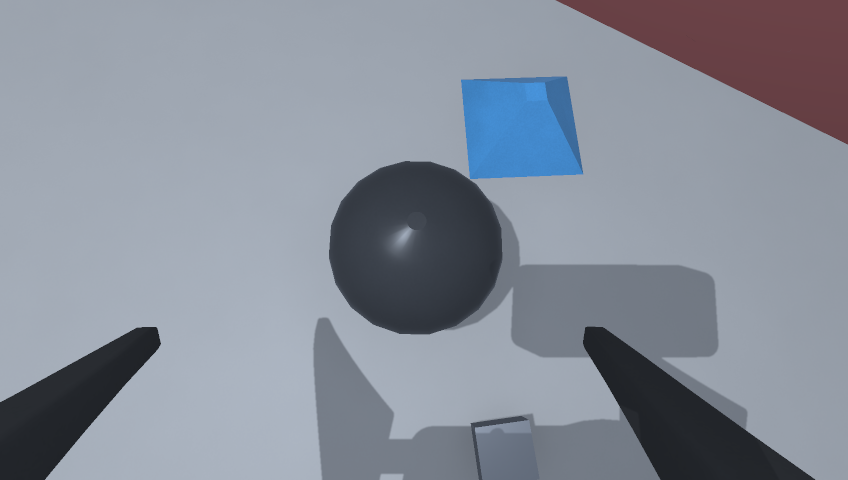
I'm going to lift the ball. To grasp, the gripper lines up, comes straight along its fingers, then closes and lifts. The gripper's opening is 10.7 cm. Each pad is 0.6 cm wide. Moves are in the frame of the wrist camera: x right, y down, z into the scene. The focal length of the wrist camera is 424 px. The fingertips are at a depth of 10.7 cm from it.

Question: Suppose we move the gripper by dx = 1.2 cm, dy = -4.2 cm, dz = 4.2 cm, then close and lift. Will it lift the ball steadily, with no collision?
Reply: No
